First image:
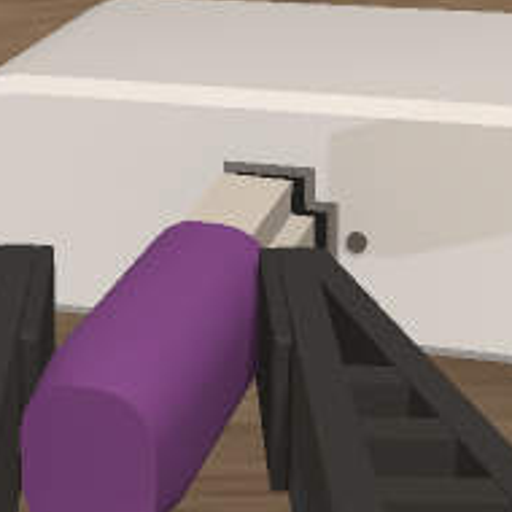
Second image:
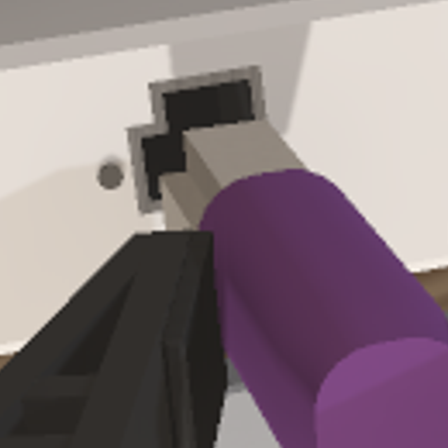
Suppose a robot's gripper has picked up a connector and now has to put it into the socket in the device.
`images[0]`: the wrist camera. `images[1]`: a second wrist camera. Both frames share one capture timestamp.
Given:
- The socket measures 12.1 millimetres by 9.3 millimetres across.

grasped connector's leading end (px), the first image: (257,234)
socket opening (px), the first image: (269,233)
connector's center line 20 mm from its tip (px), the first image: (195,319)
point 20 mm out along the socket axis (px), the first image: (211,315)
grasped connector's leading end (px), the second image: (231,194)
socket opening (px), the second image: (215,157)
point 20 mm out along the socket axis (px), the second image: (274,240)
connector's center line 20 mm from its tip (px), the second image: (293,283)
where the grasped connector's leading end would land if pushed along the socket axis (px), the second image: (218,176)
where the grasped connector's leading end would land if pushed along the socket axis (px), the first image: (269,217)
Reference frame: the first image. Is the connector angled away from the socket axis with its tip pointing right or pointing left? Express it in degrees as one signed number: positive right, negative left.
0
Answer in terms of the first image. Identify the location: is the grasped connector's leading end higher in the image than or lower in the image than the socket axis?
higher
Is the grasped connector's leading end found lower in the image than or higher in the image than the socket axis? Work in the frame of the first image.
higher
